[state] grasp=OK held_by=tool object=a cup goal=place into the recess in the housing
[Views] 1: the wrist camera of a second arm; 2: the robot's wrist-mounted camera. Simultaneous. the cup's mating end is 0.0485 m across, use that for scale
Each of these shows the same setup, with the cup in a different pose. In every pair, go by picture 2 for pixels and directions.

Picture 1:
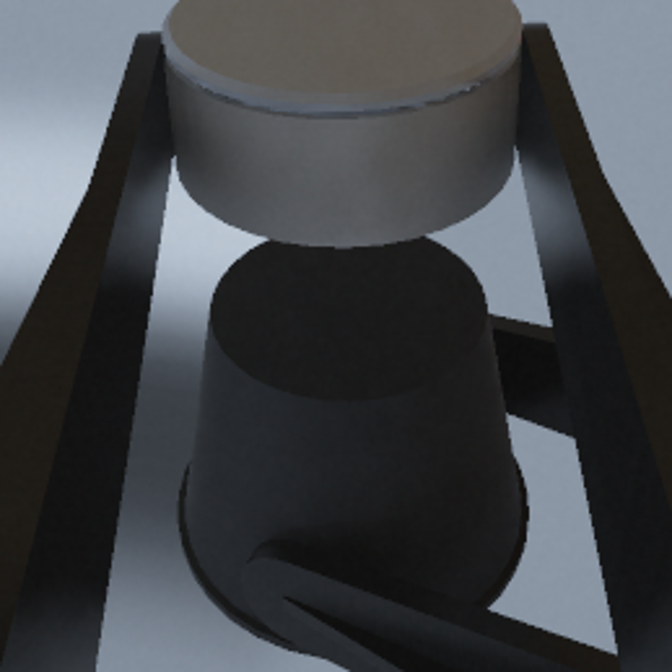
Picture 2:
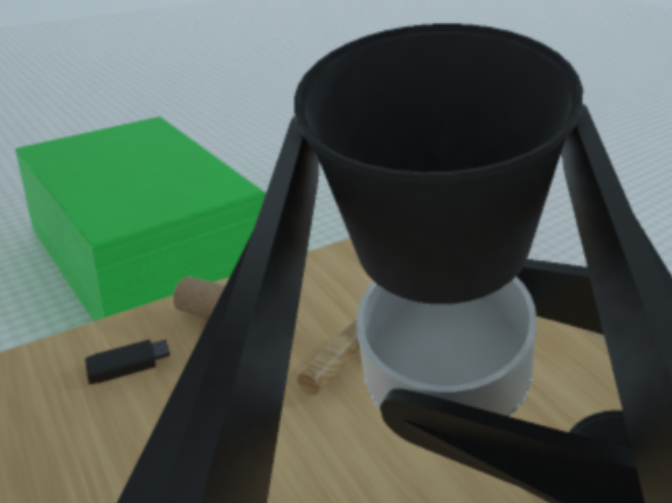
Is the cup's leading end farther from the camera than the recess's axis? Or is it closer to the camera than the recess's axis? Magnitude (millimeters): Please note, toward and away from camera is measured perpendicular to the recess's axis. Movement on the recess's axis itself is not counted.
0.0 mm
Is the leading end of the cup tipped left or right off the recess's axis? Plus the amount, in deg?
0°
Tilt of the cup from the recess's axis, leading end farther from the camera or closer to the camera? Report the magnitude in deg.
0°
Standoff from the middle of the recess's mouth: 31.8 mm

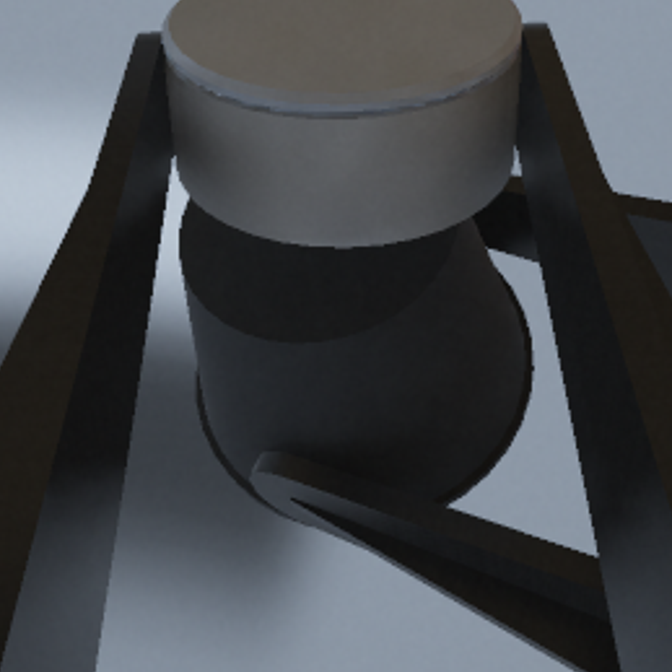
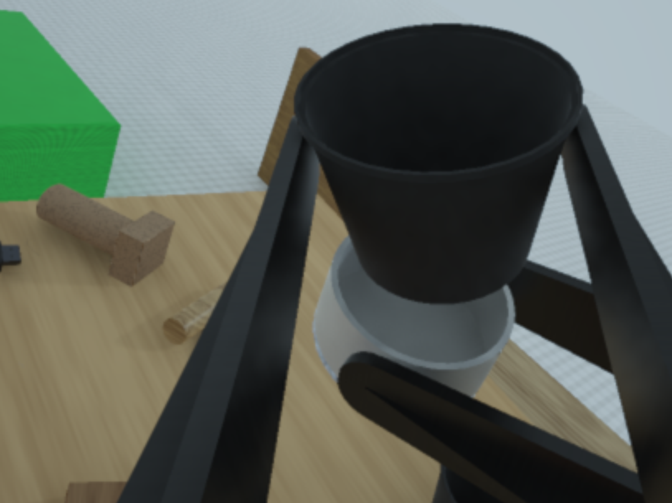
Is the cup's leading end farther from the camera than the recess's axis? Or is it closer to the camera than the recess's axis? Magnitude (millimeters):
Farther, 5.2 mm
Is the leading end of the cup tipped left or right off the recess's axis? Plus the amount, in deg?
Right, 19°
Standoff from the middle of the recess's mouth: 14.9 mm
